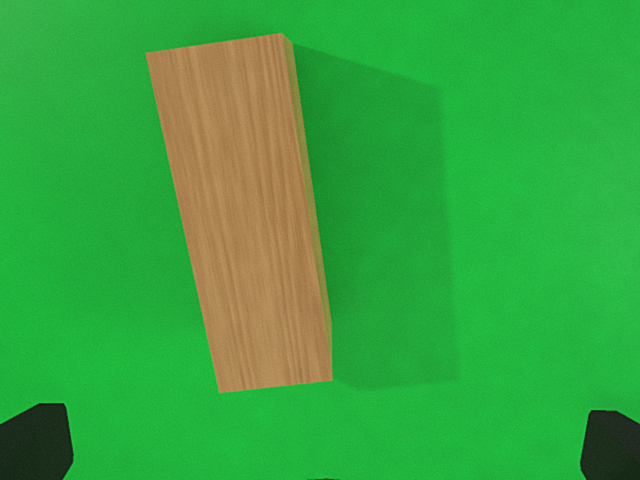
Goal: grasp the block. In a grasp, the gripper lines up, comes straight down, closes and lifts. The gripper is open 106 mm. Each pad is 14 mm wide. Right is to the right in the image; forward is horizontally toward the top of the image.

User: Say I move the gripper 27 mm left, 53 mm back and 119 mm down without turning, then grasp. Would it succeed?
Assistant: No

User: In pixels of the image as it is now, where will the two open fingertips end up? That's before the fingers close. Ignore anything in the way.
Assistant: [149, 363] and [384, 365]

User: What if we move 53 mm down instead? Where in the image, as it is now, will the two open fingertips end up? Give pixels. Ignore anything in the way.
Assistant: [150, 320] and [503, 324]

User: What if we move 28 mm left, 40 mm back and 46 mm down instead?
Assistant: [67, 445] and [407, 450]
